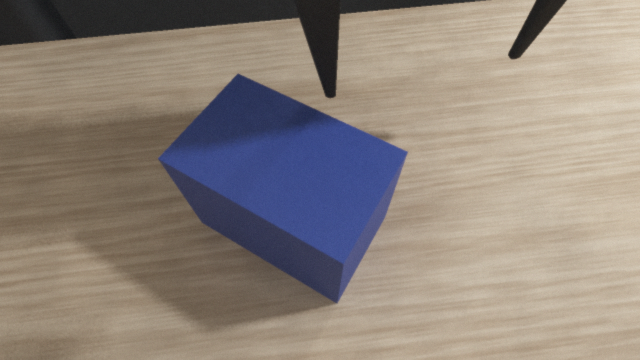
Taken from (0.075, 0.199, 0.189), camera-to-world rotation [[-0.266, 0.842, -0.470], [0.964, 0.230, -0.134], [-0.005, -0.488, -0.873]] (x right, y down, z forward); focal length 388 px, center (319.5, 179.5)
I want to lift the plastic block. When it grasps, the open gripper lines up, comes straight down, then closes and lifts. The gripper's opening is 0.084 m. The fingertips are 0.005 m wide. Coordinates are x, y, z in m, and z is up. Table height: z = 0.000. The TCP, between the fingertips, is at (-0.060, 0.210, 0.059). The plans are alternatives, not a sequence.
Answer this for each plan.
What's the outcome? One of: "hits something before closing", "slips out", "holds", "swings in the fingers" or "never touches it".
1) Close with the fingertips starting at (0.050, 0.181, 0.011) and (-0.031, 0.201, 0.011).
holds
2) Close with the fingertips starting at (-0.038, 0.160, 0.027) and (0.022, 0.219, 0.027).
slips out
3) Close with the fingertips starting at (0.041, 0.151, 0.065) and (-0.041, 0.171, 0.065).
never touches it
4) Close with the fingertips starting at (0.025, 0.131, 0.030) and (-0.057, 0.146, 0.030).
holds
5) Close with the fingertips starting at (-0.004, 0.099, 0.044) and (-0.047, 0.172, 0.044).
slips out
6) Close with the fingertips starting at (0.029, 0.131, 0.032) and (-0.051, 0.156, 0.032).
holds
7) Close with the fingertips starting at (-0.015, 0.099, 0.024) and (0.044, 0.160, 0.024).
slips out
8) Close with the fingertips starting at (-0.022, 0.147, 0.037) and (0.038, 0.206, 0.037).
hits something before closing
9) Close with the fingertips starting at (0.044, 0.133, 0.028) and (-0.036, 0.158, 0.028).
holds
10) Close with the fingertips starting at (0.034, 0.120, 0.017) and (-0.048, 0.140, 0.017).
holds
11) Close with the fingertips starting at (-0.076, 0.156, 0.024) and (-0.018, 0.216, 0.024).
never touches it
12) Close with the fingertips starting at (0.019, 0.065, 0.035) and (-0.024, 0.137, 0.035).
hits something before closing
